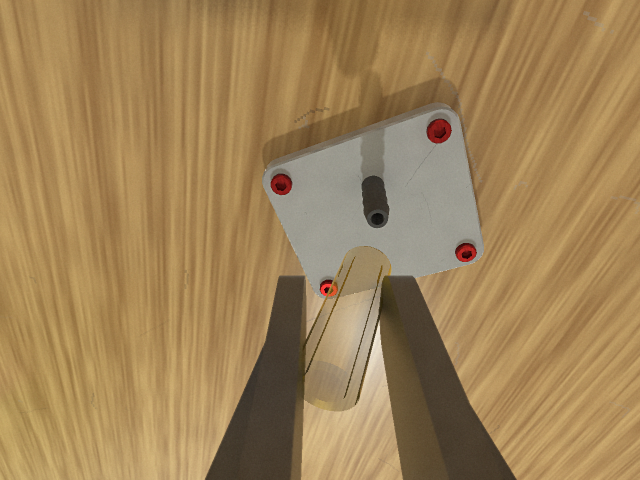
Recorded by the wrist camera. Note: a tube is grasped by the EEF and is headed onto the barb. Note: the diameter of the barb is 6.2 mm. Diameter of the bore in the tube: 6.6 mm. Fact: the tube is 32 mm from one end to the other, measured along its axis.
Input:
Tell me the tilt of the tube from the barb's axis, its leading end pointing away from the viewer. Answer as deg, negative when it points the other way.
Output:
3
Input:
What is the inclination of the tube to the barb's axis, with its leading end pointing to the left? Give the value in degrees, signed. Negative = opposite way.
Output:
-13
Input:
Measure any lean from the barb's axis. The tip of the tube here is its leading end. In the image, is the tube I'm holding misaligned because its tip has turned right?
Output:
Yes
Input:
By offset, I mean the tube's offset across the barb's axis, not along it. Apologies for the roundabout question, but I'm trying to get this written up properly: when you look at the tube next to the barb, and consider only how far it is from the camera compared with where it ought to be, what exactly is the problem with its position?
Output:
It's too far from the camera
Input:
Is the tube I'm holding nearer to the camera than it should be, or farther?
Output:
It's farther than it should be.
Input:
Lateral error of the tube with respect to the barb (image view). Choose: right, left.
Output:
Left
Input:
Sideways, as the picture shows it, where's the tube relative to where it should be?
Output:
Too far left
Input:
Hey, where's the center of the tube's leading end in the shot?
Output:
[366, 266]
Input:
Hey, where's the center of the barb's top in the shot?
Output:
[377, 219]
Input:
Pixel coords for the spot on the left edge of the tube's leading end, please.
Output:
[343, 265]
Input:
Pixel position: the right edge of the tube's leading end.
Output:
[391, 267]
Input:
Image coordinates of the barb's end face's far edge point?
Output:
[378, 228]
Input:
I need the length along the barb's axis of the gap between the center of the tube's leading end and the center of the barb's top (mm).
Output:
11.0 mm
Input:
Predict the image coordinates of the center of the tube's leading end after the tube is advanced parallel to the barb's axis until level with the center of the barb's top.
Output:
[364, 239]
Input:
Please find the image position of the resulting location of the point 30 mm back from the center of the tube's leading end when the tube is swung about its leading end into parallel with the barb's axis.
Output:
[375, 385]
